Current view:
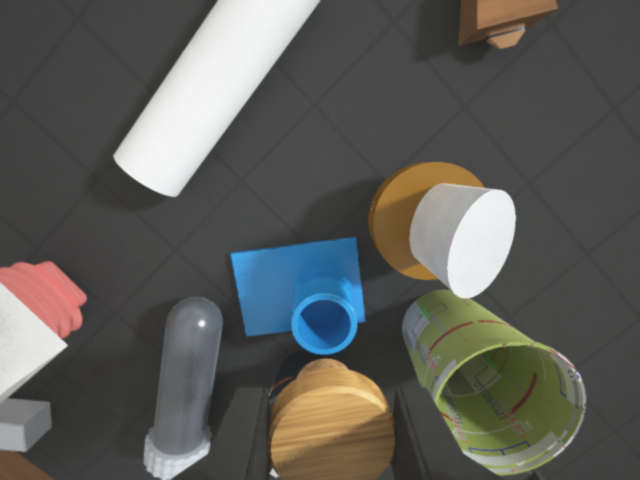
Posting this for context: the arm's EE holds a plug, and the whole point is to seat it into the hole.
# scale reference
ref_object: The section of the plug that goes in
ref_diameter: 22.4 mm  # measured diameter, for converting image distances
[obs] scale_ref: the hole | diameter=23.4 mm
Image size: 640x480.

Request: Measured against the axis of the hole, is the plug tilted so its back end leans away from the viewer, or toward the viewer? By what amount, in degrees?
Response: 1 deg away
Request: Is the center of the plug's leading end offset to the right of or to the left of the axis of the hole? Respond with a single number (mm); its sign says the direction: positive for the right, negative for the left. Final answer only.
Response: -1
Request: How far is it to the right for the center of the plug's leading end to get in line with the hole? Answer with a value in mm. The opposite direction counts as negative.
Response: 1
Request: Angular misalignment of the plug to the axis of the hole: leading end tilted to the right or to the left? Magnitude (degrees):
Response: 4 deg left
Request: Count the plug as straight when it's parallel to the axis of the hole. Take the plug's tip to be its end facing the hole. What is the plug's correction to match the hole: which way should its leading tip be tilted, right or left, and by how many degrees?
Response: Right, 4 degrees
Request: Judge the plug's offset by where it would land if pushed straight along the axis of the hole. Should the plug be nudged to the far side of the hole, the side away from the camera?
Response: Yes
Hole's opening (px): (324, 325)
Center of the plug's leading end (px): (324, 384)
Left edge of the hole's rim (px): (297, 326)
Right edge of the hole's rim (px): (350, 323)
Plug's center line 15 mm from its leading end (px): (329, 420)
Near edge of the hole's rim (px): (323, 299)
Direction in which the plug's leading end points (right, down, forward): [-0.07, -0.23, 0.97]
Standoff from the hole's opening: 46 mm
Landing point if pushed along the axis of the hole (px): (321, 318)
